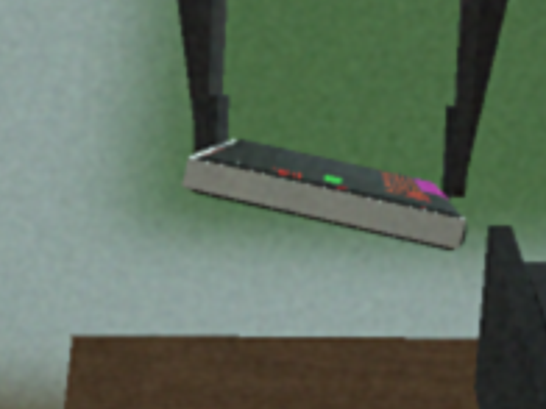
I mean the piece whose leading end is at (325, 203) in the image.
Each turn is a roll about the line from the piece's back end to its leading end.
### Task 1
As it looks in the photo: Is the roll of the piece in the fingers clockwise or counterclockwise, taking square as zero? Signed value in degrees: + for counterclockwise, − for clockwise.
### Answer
-10
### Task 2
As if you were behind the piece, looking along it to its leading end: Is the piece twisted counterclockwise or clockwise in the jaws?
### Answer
counterclockwise
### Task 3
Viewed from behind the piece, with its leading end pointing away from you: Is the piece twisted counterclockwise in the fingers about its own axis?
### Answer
yes
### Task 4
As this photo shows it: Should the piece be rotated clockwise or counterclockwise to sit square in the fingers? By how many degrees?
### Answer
counterclockwise, 10 degrees
